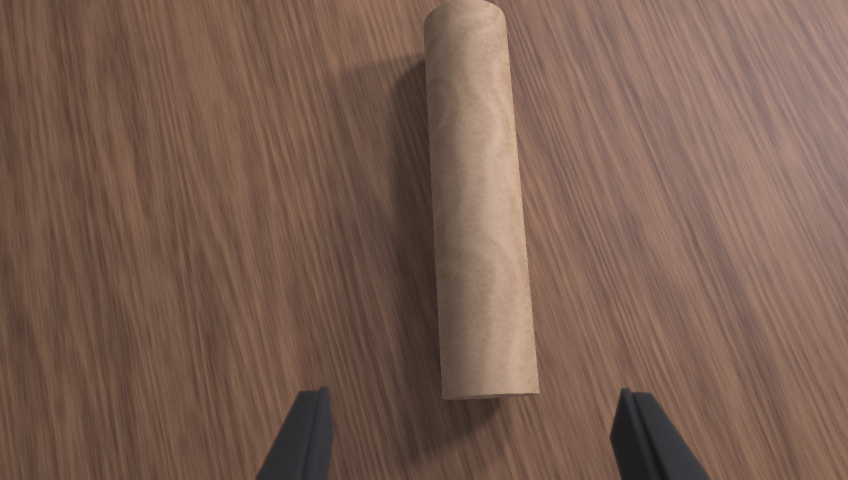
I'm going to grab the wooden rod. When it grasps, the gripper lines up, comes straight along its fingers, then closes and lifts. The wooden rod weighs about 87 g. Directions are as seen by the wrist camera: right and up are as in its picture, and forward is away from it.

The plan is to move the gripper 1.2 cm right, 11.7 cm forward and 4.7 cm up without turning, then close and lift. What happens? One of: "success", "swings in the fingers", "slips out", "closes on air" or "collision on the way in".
success
